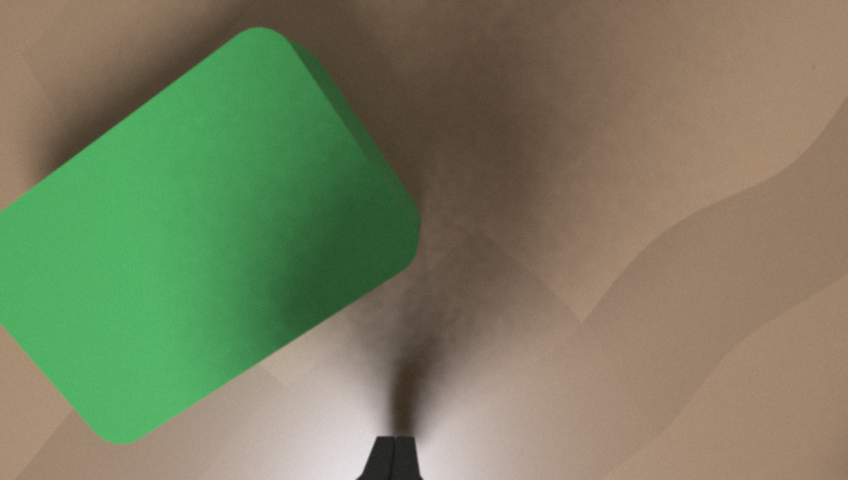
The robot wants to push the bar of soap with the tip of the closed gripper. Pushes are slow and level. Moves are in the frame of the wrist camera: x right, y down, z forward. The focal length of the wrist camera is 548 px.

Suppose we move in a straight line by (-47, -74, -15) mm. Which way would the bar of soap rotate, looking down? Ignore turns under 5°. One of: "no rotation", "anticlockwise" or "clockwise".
anticlockwise

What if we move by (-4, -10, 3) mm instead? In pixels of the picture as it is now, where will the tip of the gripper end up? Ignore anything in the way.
(381, 425)
